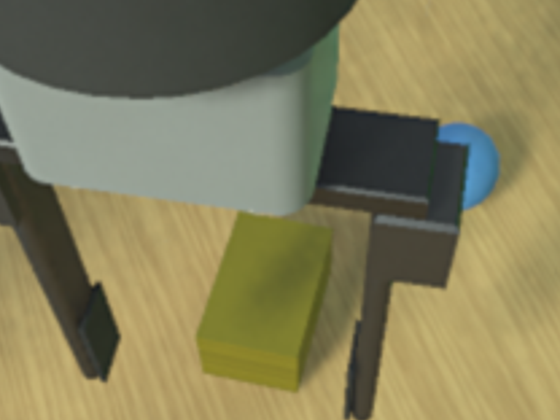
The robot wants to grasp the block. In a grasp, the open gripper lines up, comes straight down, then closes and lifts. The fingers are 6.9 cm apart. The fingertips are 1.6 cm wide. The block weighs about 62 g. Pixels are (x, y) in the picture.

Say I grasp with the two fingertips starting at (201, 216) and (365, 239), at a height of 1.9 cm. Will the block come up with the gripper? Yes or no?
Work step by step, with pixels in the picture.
Way in: clear.
The fingers overlap it by 0.9 cm from their tips.
Width at the pads: 3.8 cm
Once gripped, the pads press on it head-on.
Weight: about 62 g
Center of mass: (267, 301), 2.9 cm horizontally from the middle of where it's gripped
The pads can hold that.
Answer: Yes
